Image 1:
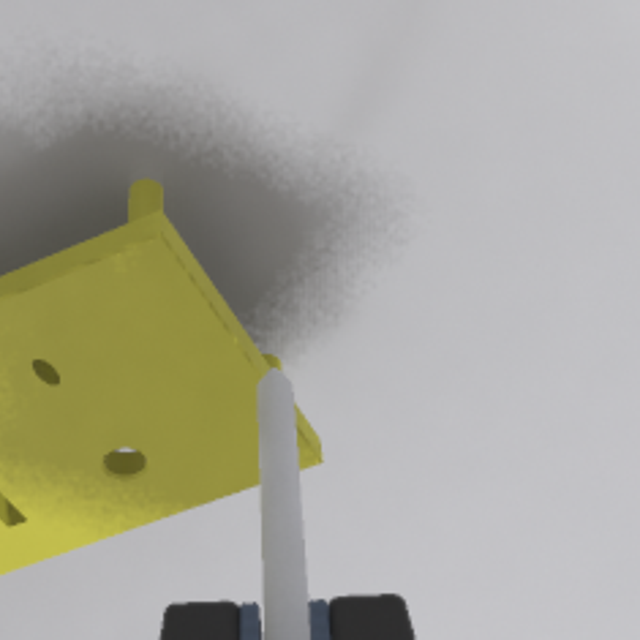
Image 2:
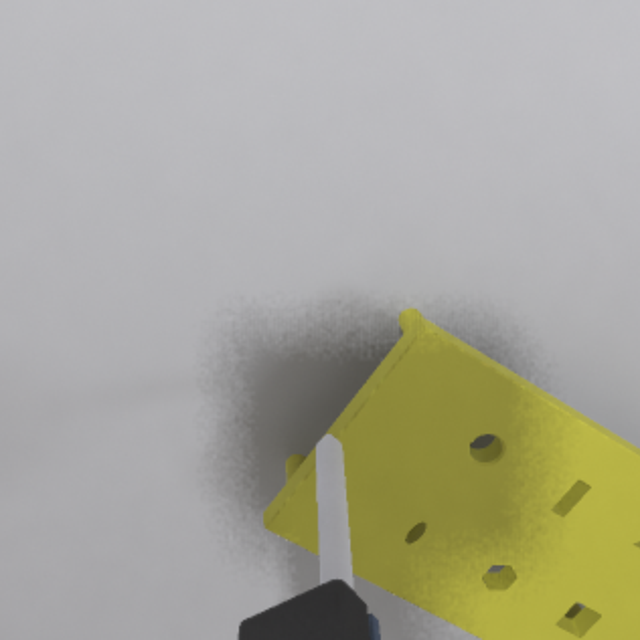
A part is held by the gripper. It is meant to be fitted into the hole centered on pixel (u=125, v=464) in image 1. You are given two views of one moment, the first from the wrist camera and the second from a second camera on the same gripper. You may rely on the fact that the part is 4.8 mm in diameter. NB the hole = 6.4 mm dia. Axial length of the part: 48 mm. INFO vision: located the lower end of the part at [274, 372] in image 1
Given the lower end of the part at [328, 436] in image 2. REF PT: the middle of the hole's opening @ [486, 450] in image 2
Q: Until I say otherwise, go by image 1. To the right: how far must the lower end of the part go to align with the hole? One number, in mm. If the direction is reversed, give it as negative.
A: -21.5
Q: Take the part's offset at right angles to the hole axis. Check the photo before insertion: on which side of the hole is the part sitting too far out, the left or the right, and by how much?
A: The right, 21.5 mm
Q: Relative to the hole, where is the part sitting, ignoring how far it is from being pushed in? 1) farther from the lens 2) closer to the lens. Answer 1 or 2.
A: 2
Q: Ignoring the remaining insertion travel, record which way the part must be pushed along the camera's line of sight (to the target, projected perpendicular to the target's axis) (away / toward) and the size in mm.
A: Away, 23.2 mm
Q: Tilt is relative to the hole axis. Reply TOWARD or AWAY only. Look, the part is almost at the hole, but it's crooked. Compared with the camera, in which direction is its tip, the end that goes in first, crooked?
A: AWAY
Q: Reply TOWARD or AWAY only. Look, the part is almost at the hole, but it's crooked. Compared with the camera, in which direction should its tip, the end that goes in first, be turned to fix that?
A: TOWARD
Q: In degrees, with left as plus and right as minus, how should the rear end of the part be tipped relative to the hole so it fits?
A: -3°
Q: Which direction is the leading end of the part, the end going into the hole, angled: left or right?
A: right
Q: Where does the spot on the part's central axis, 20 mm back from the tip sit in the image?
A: [280, 497]
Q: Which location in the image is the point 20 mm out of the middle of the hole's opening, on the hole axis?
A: [119, 600]
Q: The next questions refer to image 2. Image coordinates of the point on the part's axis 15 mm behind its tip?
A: [332, 503]
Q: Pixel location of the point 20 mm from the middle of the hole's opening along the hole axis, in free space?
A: [525, 529]
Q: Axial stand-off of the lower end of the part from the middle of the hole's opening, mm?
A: 3.8 mm
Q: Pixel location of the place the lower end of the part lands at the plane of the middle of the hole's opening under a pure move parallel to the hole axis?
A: [326, 423]
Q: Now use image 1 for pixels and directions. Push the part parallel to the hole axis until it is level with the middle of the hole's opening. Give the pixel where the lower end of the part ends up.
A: [271, 349]
